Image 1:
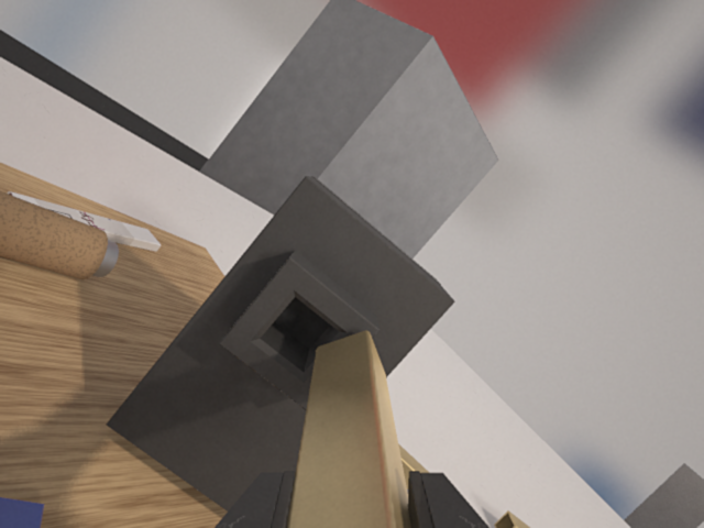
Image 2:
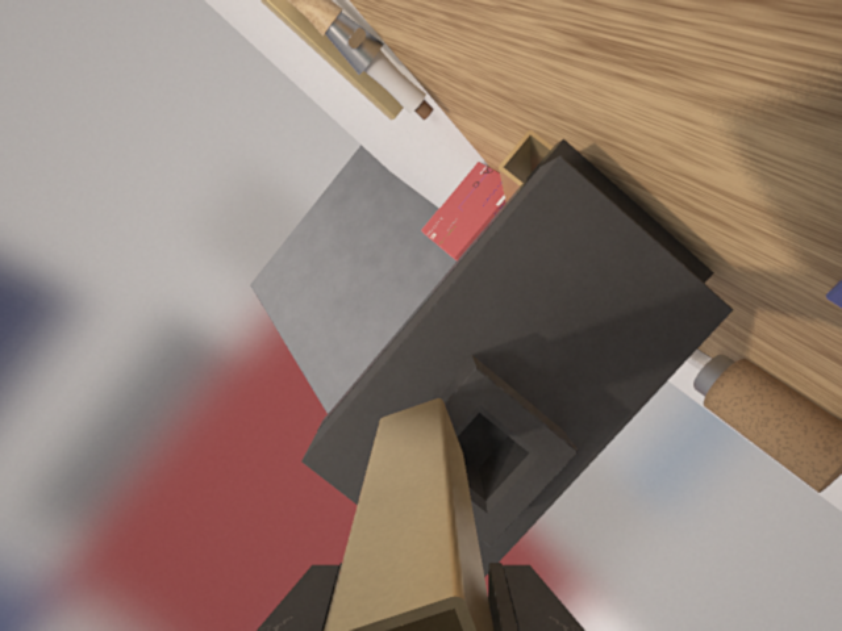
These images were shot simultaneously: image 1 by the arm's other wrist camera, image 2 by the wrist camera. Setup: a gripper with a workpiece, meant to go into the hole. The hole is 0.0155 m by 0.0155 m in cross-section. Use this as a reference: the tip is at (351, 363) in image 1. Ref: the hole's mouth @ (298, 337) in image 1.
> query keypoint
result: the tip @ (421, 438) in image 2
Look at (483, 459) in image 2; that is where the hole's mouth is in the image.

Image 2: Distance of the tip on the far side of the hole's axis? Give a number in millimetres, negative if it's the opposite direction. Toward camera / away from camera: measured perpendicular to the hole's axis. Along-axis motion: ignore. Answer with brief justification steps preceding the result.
Image 2: tip at (421, 438), hole at (483, 459)
Image 1: tip at (351, 363), hole at (298, 337)
Let g be the gap along the axis, d the offset away from image 2's camera, and s the offset to the right in image 2
s ≈ -13.3 mm
In image 2 it looks -7.8 mm out along the axis: 0.4 g + 0.91 d + 0.11 s = -7.8
In image 1 it looks 2.5 mm out along the axis: 0.34 g - 0.84 d + 0.42 s = 2.5
Solving: g = 3.2 mm, d = -8.3 mm
Answer: -8.3

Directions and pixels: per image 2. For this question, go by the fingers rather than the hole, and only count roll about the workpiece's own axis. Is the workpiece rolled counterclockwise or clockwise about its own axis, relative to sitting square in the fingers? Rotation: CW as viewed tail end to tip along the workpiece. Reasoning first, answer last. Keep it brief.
Across its tip, its midline runs from (390, 449) to (453, 427)
Square in the fingers, that would run from (388, 438) to (455, 438)
So it's rolled about 20° counterclockwise
Answer: Counterclockwise

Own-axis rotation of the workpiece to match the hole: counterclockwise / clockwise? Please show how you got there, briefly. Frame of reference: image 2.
Across its tip, its midline runs from (390, 449) to (453, 427)
Matched to the hole, that would run from (400, 463) to (443, 413)
So it's rolled about 30° clockwise
Answer: Counterclockwise

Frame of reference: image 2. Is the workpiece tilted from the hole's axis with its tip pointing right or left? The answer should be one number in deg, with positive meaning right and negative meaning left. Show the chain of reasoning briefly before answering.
Tip at (421, 438)
50 mm back along its center line: (418, 566)
If it were straight, that would be at (420, 574)
The difference has a component of 0.8 px left
At about 7.42 px/mm, that's 0.8 / 7.42 = 0.1 mm
Its tail end leans asin(0.1 / 50) = 0° that way
Answer: 0

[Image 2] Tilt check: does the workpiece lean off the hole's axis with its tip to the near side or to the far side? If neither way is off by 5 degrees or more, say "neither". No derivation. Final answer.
neither

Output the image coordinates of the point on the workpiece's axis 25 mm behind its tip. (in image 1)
(352, 411)

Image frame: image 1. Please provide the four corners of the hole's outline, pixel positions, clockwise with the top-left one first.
(294, 298), (339, 333), (303, 375), (258, 340)

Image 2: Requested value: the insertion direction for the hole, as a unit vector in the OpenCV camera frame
[0.00, -0.15, 0.99]

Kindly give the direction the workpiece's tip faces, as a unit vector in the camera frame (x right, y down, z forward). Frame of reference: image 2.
[0.01, -0.12, 0.99]

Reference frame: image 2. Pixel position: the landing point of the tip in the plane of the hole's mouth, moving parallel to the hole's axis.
(421, 433)

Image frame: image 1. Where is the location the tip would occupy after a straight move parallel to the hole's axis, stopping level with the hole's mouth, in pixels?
(351, 359)
